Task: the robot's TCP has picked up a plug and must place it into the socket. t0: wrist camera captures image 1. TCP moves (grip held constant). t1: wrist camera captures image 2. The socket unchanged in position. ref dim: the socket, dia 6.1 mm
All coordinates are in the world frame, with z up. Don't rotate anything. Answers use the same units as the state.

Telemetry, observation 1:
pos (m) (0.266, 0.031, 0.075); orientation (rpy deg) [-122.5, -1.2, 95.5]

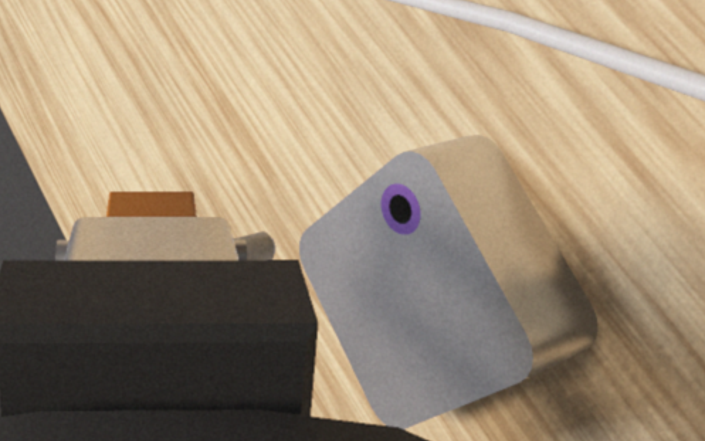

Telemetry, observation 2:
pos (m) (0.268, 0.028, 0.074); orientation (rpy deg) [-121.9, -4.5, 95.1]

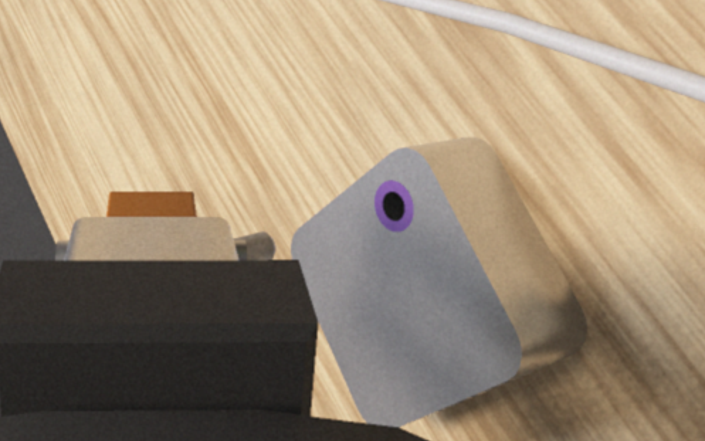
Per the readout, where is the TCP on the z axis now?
0.074

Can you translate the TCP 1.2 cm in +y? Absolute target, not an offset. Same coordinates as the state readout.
(0.268, 0.040, 0.074)
